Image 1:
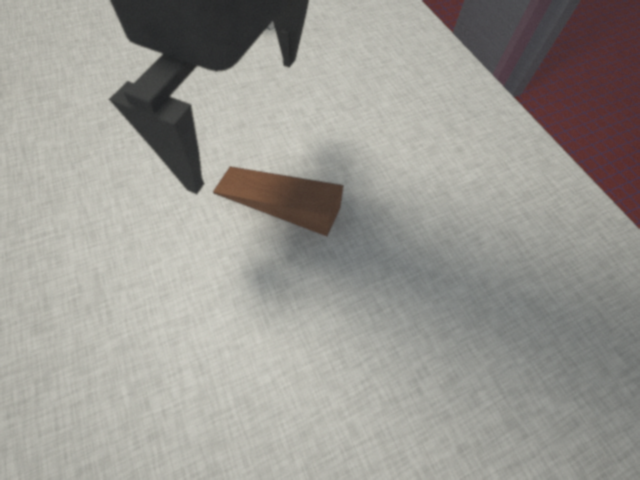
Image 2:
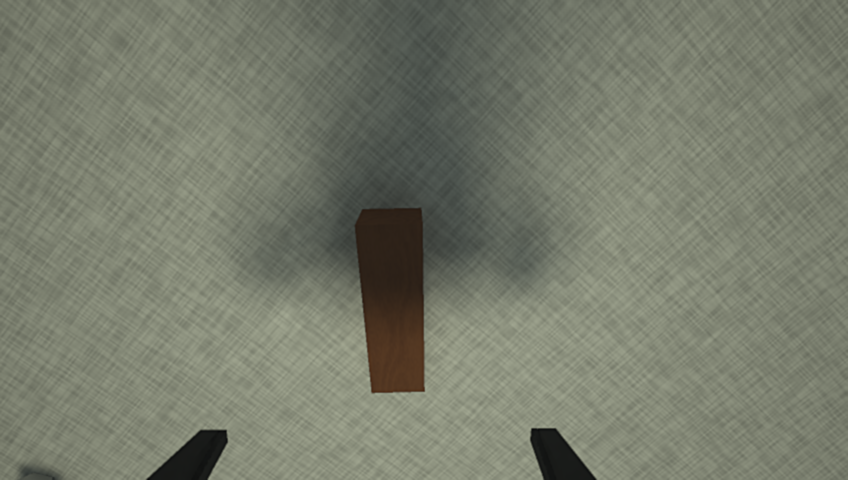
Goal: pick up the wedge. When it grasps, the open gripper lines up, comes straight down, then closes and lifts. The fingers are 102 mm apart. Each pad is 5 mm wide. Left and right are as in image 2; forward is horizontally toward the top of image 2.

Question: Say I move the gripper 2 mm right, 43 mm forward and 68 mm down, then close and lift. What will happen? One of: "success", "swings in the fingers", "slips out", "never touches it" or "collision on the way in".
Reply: success

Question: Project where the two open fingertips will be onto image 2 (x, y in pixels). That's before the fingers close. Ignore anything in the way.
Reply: [277, 250] and [503, 251]

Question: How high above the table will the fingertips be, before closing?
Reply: 7 mm

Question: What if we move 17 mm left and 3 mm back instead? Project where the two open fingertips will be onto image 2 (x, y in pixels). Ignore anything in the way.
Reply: [179, 442] and [481, 441]

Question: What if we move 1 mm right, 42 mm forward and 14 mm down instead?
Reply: [231, 301] and [530, 302]

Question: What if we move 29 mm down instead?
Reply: [255, 385] and [512, 385]

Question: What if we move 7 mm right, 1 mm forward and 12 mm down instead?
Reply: [261, 408] and [542, 407]

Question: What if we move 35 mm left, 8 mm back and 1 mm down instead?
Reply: [128, 455] and [427, 453]

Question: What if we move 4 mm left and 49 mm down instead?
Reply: [261, 358] and [494, 358]
